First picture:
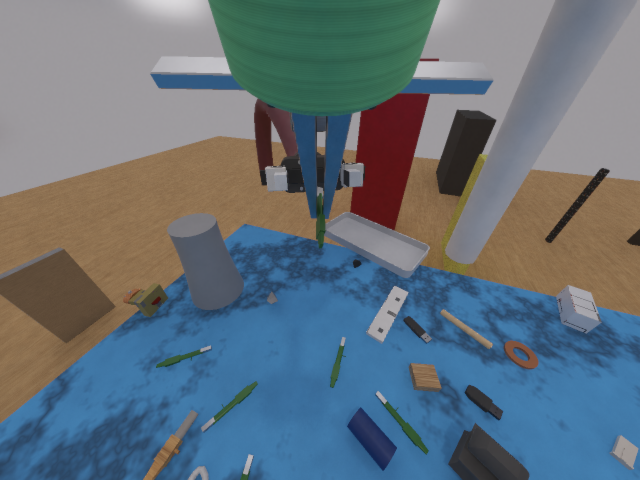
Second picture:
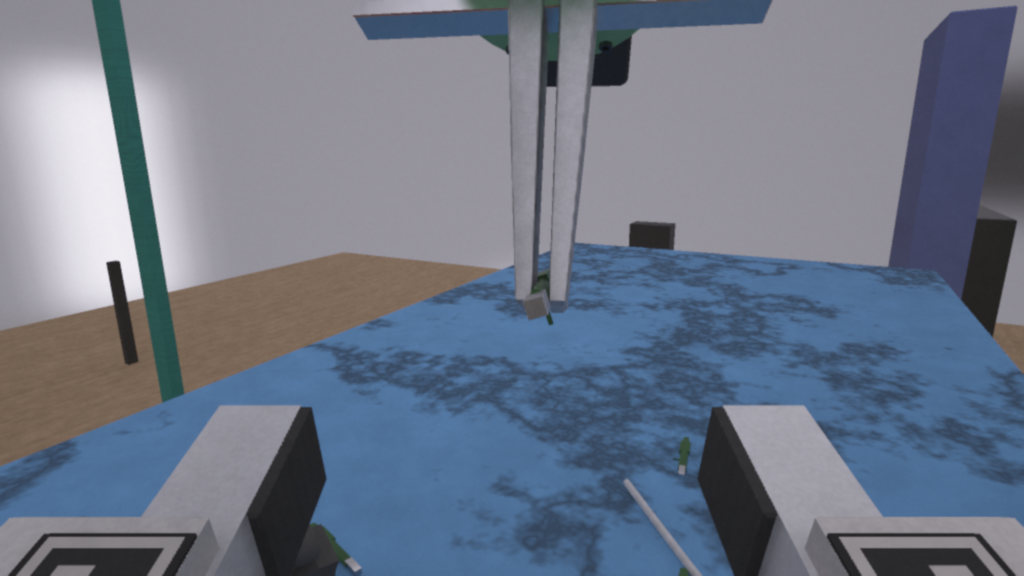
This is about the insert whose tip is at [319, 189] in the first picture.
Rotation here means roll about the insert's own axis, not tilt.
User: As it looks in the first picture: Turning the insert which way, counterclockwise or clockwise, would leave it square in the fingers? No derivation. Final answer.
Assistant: Counterclockwise
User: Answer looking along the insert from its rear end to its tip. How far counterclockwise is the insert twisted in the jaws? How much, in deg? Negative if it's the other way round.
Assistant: -18
